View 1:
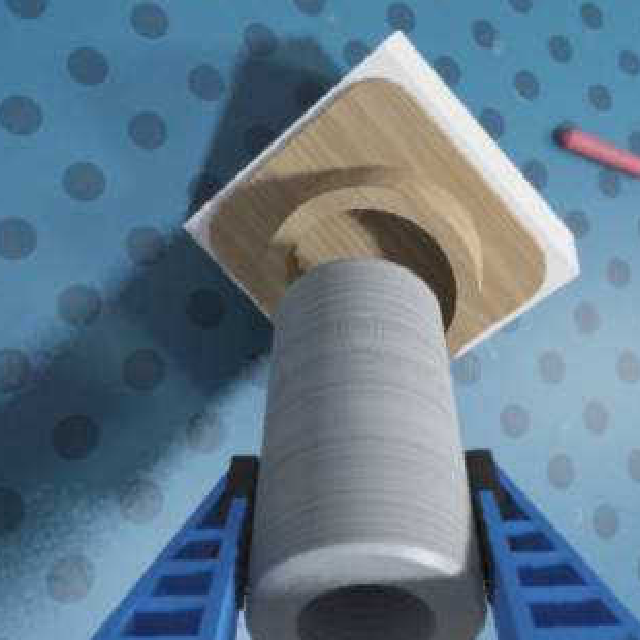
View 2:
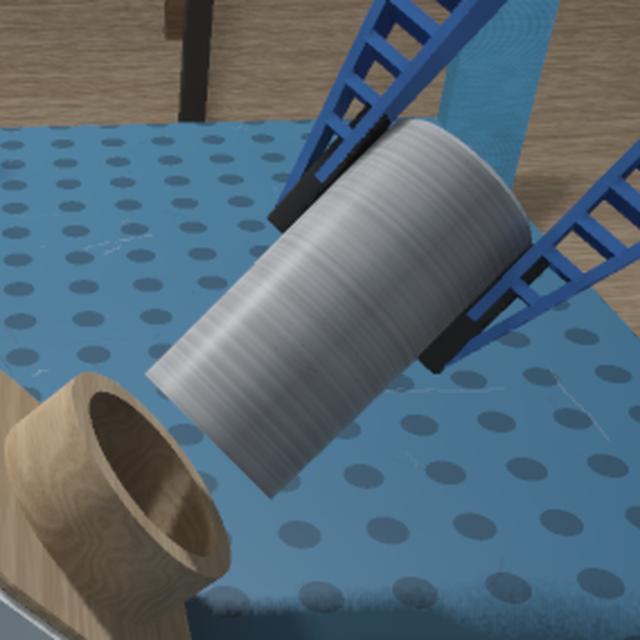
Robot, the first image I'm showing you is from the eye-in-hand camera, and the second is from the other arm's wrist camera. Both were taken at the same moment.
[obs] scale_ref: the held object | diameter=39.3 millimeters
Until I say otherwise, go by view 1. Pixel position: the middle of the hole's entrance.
(368, 292)

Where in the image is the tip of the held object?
(358, 325)

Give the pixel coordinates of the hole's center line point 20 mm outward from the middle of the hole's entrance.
(354, 327)

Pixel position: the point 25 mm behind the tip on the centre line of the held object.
(360, 400)

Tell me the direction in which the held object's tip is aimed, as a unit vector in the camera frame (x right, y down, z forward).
[-0.01, -0.56, 0.83]

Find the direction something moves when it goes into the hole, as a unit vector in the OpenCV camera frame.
[0.18, -0.35, 0.92]

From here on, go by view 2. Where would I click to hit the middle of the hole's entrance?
(154, 472)

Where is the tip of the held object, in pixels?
(207, 436)

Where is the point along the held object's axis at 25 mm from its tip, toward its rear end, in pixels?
(290, 355)

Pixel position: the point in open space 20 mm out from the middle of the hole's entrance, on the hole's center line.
(225, 420)

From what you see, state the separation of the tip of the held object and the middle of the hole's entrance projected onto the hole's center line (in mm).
14.0

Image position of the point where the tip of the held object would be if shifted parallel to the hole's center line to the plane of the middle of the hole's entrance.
(159, 472)

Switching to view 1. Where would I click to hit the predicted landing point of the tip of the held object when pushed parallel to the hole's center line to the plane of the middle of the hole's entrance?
(367, 301)

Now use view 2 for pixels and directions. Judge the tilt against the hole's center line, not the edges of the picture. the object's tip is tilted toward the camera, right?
yes

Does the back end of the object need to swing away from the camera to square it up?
No

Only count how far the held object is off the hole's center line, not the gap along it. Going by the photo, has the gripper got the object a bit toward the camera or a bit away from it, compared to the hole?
A bit away from the camera, 2.5 mm.

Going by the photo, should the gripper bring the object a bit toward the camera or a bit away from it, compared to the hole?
A bit toward the camera, 2.5 mm.

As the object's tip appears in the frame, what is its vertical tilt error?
Tip tilted down

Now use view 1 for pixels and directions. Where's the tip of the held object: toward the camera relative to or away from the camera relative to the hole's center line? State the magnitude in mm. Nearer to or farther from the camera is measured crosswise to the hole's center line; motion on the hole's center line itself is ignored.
2.4 mm away
